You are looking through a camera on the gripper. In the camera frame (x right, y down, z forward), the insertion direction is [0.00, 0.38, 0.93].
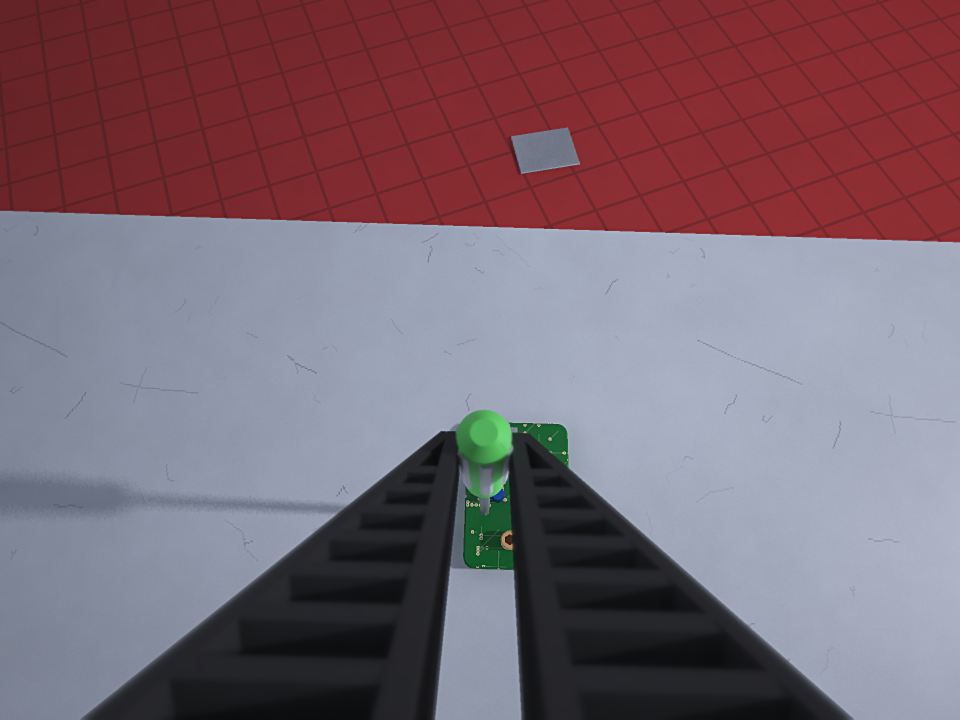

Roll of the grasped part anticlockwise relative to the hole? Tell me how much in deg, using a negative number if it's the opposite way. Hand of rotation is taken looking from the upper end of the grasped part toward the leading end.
0
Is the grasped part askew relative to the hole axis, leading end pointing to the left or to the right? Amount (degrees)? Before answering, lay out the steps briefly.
Leading end at (484, 511)
50 mm back along its center line: (484, 486)
If it were straight, that would be at (485, 488)
The difference has a component of 1.3 px to the left
At about 3.59 px/mm, that's 1.3 / 3.59 = 0.4 mm
Its upper end leans asin(0.4 / 50) = 0° that way
=> 0°
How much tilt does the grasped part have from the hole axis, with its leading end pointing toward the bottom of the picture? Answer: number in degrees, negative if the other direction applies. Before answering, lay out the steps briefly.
Leading end at (484, 511)
50 mm back along its center line: (484, 486)
If it were straight, that would be at (485, 488)
The difference has a component of 1.5 px toward the top of the picture
At about 3.63 px/mm, that's 1.5 / 3.63 = 0.4 mm
Its upper end leans asin(0.4 / 50) = 0° that way
=> 0
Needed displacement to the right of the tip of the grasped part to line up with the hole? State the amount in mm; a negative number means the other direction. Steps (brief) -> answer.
Leading end at (484, 511), hole at (509, 539)
Gap along the axis ≈ 2.5 mm
Pushed straight in, it lands at (484, 512)
Its miss has a component of 24.7 px to the left
Scale that way ≈ 2.77 px/mm
Offset = 24.7 / 2.77 = 8.9 mm
=> 8.9
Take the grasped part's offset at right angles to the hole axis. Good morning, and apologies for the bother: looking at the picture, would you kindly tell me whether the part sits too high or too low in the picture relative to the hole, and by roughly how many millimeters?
Too high, by 9.5 mm
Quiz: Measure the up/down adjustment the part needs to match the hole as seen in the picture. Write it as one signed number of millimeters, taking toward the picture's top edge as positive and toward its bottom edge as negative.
-9.5 mm
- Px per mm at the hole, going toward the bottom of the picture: 2.9
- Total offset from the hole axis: 13.0 mm
